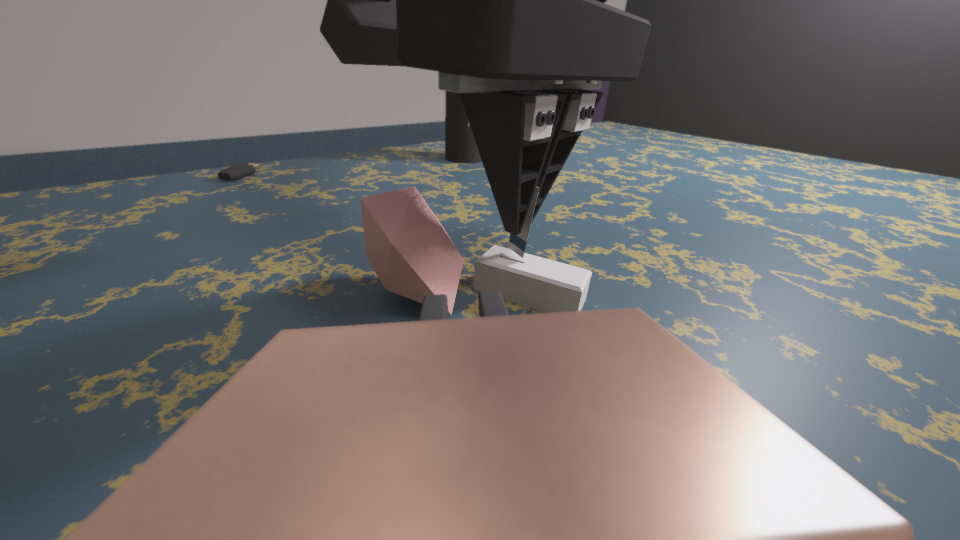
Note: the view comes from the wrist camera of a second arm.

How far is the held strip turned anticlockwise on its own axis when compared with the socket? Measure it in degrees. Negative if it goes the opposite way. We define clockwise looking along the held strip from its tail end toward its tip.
-29
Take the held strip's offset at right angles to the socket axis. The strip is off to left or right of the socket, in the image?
Right
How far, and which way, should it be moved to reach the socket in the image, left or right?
1.6 mm left
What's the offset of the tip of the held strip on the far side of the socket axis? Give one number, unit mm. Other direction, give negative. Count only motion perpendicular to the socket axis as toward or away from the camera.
3.9
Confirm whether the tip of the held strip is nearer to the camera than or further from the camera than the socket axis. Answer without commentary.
Further
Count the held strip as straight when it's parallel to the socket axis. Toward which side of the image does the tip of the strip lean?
Left
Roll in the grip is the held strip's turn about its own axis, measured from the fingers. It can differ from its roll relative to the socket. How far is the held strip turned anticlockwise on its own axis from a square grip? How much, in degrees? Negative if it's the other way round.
-17
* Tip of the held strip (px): (515, 252)
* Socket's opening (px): (511, 259)
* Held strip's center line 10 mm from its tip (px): (518, 236)
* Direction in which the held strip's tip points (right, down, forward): [-0.15, 0.86, 0.50]
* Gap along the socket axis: 2.6 mm
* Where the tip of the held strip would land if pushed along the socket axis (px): (514, 256)
